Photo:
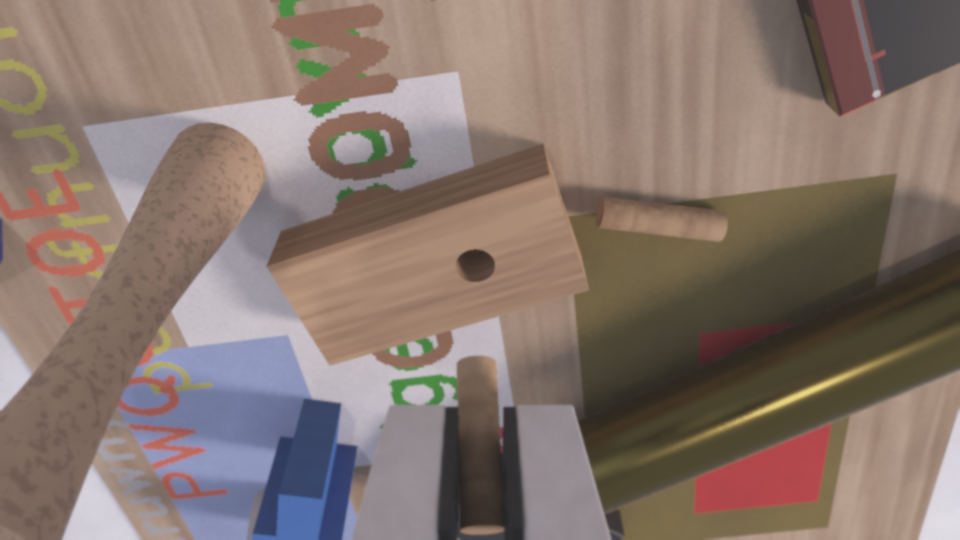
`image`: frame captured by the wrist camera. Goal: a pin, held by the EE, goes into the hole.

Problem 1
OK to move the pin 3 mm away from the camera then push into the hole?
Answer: Not yet. Swing the pin's back end 25.3 degrees towards the camera, pivoting on its tip. Then make that move, and slide it straight in.

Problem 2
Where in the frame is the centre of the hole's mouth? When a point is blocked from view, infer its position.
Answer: (475, 265)

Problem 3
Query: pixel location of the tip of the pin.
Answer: (476, 363)

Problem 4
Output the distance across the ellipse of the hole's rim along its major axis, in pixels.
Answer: 40 px

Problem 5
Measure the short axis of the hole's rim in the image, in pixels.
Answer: 33 px

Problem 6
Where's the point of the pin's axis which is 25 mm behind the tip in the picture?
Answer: (481, 503)

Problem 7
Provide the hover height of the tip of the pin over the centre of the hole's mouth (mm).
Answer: 36 mm

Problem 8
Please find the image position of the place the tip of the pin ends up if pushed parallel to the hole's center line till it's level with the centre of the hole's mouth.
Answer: (475, 255)
